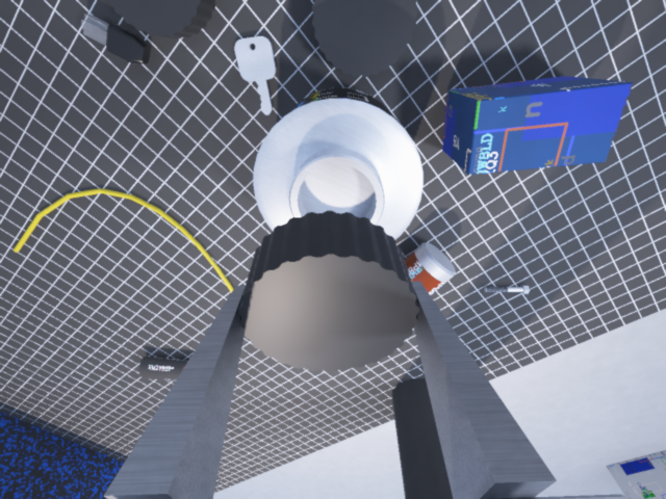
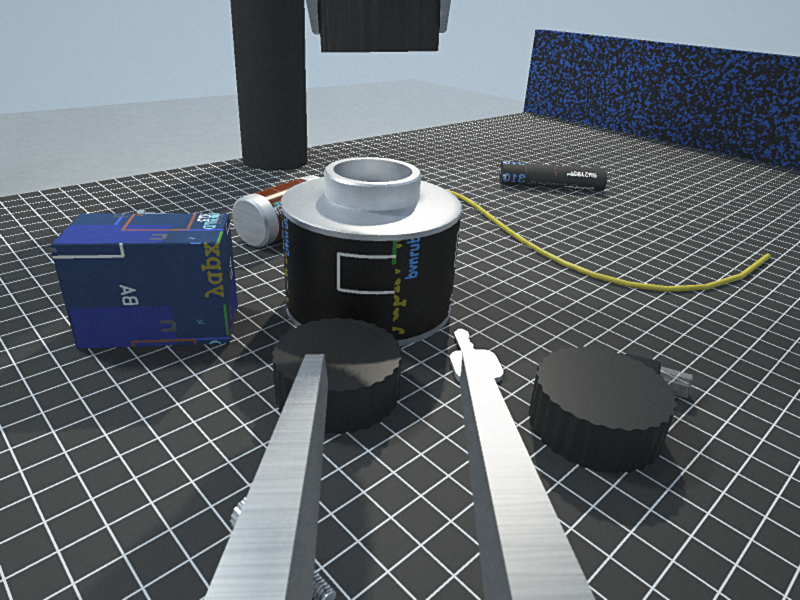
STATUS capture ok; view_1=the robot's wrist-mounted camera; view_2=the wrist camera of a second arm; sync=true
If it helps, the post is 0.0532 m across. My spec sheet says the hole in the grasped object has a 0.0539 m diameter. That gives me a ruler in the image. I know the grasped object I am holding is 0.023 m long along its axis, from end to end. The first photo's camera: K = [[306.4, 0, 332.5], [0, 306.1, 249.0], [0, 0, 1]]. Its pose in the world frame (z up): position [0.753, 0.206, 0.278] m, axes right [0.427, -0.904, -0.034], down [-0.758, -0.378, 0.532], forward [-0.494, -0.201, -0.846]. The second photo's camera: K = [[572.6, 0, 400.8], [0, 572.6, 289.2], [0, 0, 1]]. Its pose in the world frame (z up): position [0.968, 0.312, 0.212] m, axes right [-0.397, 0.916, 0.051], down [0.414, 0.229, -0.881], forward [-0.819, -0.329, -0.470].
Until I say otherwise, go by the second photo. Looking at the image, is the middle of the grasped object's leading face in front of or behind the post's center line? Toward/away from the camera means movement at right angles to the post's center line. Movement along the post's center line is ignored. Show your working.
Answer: The second photo: leading end at (380, 51), post at (373, 169)
The first photo: leading end at (328, 275), post at (336, 203)
Let g be the gap along the axis, d the offset away from the second photo's camera, and s the offset to the right in the second photo
s ≈ 1.8 mm
In the second photo it looks 58.6 mm out along the axis: 0.96 g + 0.28 d = 58.6
In the first photo it looks 28.3 mm out along the axis: 0.4 g + 0.92 d + 0.04 s = 28.3
Solving: g = 59.7 mm, d = 4.7 mm
Final answer: Behind
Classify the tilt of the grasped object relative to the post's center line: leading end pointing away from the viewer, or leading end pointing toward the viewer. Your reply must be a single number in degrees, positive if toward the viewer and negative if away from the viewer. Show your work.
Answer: If it were straight, the grasped object would be seen about 84° from end-on
It's seen about 90° from end-on
Its tail end leans 90 - 84 = 6° away from the viewer, so its leading end points toward the viewer
Final answer: 6
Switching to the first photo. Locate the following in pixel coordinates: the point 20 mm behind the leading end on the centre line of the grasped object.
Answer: (329, 315)
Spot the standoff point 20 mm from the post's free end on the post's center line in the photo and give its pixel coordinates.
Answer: (335, 219)
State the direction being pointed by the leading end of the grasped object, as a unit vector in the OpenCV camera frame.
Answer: [-0.03, -0.61, 0.79]
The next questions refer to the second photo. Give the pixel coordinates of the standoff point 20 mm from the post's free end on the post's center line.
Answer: (374, 133)
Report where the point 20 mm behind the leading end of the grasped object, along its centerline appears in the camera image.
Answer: (378, 8)
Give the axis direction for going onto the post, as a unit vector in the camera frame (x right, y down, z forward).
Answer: [-0.05, 0.88, 0.47]
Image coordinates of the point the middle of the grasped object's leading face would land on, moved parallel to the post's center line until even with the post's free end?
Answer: (376, 167)
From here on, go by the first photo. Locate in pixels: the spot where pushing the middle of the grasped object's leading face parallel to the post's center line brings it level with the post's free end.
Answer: (333, 211)
